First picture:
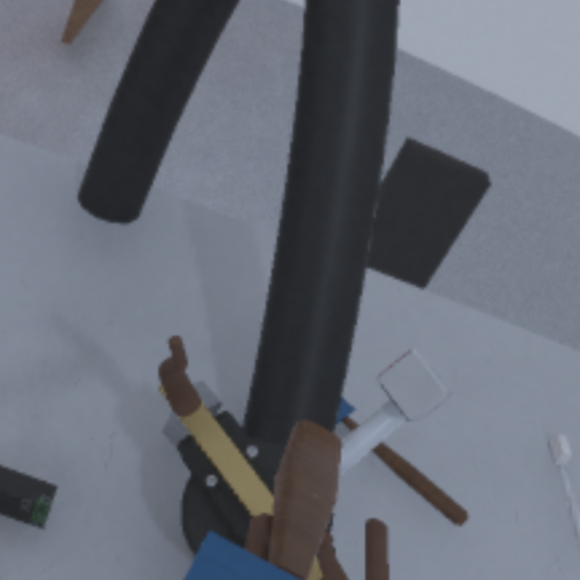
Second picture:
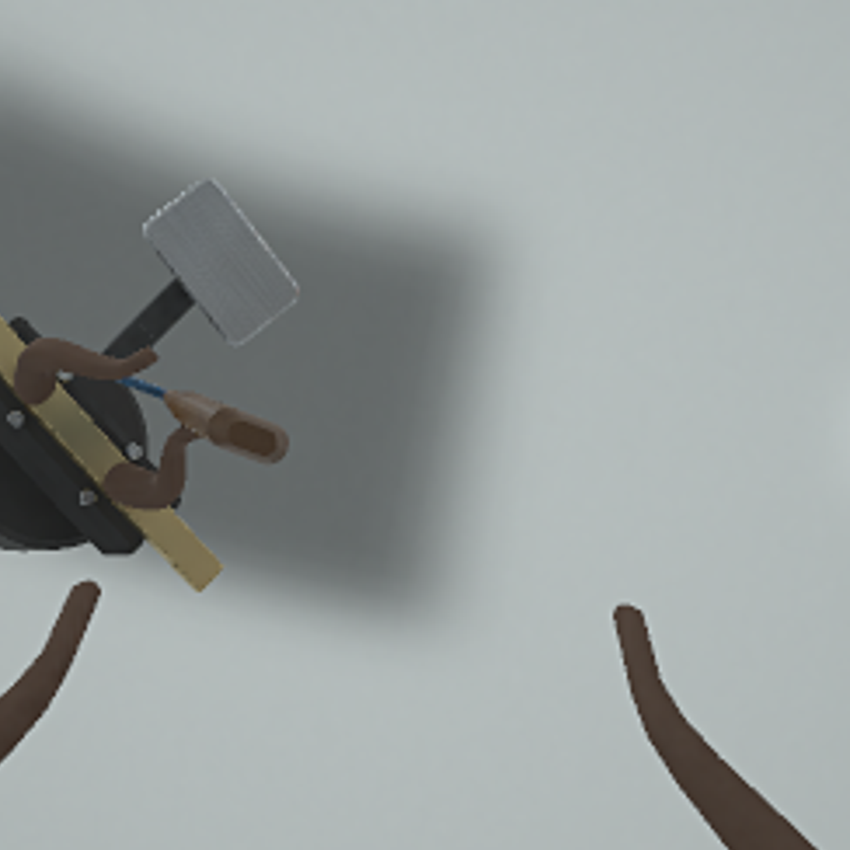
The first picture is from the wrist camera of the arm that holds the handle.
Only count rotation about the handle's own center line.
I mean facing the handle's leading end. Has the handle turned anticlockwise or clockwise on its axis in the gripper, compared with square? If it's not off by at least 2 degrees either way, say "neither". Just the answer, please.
Anticlockwise

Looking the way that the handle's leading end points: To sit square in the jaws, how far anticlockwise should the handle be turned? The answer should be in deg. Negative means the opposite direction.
27
